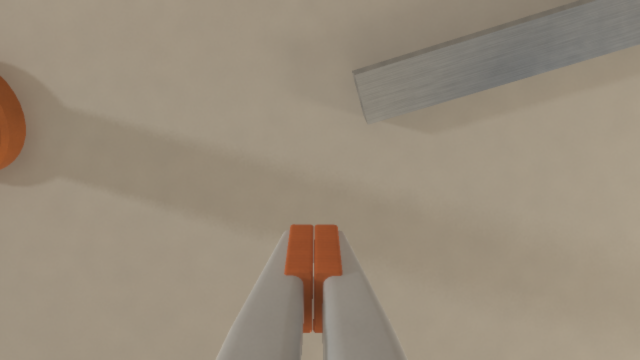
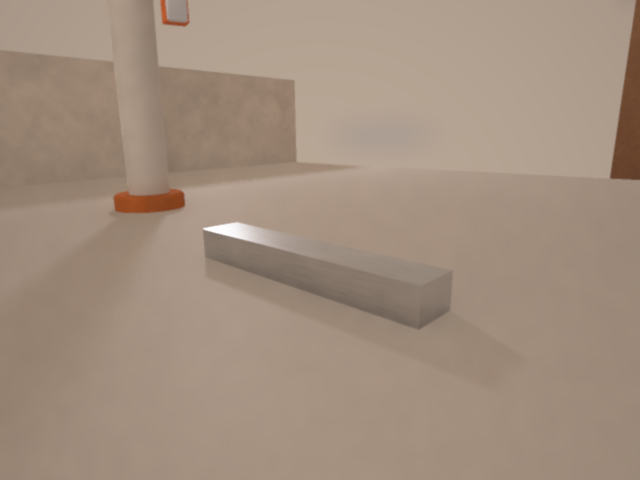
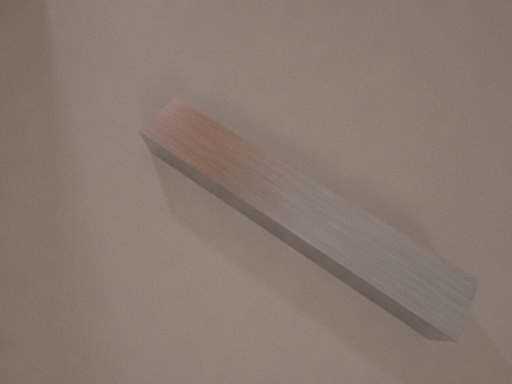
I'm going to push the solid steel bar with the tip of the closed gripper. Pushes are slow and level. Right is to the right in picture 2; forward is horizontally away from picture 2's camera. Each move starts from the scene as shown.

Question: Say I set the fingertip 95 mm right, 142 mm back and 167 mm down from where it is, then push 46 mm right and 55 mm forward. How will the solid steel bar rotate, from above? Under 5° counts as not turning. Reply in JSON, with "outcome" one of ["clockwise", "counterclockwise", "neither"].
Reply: {"outcome": "counterclockwise"}

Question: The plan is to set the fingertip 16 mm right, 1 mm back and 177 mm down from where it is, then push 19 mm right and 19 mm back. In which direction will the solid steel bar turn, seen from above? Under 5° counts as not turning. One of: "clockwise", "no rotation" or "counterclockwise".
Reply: no rotation

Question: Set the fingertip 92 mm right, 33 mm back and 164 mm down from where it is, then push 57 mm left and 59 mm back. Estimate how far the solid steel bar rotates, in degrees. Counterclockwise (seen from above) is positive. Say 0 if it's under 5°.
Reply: 38

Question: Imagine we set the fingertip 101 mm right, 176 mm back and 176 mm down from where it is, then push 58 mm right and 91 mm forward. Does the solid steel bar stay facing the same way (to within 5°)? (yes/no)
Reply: no

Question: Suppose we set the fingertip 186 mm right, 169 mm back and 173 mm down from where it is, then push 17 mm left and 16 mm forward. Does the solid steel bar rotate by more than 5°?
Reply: No.

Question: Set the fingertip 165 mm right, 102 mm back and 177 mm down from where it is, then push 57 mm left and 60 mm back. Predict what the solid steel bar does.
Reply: It slides, and turns clockwise by about 35° (seen from above).

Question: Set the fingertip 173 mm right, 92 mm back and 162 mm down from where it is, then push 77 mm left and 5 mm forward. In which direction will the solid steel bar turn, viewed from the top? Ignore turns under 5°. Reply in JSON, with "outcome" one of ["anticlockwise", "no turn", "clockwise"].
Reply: {"outcome": "clockwise"}

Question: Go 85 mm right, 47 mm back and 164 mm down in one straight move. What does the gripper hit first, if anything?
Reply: The solid steel bar

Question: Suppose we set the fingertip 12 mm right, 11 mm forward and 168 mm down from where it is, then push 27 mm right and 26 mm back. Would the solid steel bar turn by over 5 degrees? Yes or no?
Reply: No

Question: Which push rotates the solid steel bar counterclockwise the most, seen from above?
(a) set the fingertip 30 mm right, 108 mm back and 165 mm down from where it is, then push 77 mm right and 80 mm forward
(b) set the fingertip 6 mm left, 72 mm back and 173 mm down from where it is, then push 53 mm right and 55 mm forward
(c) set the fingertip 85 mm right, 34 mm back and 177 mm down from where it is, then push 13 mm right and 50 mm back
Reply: (c)

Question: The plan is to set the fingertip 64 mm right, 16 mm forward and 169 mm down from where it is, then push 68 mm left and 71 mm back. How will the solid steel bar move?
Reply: It slides, and turns counterclockwise by about 30° (seen from above).

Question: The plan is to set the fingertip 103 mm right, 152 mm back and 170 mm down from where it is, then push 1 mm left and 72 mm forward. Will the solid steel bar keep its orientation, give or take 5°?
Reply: No

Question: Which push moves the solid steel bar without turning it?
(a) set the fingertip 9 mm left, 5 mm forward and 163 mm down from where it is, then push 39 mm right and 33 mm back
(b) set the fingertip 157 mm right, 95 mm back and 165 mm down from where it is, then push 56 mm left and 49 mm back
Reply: (a)
